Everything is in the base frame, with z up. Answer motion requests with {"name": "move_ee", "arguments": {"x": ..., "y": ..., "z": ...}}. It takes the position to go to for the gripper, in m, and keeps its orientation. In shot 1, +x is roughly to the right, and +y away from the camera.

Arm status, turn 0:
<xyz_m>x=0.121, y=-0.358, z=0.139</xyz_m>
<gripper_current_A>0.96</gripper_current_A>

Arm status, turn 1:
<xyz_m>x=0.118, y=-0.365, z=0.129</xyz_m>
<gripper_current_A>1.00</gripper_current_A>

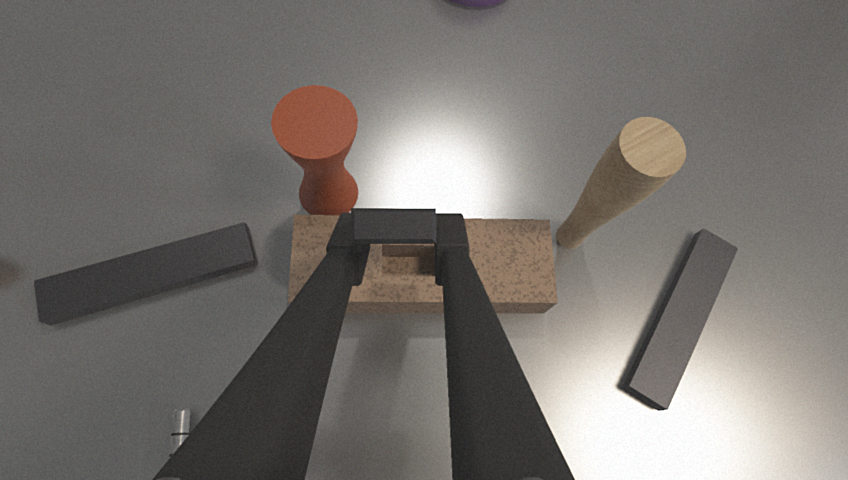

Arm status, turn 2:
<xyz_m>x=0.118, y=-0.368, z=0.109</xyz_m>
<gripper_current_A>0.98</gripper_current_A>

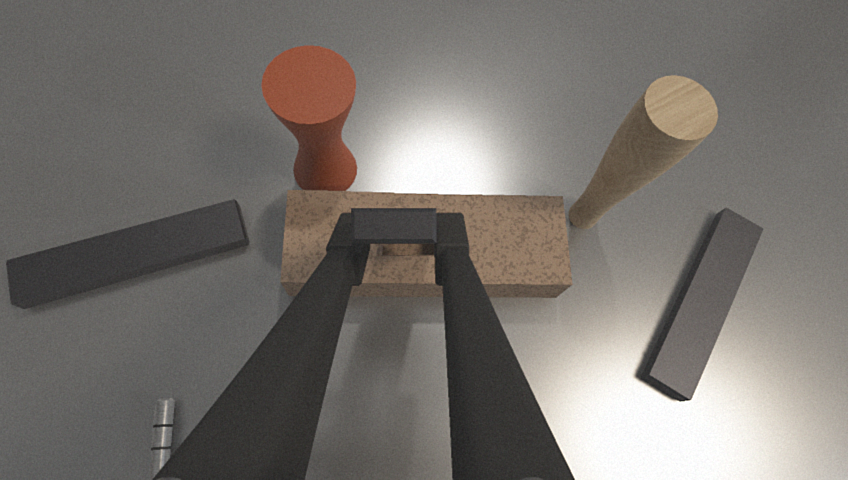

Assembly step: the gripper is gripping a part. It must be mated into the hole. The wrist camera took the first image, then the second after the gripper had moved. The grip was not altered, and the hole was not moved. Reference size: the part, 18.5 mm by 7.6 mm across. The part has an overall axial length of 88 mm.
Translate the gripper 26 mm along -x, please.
{"name": "move_ee", "arguments": {"x": 0.092, "y": -0.368, "z": 0.109}}
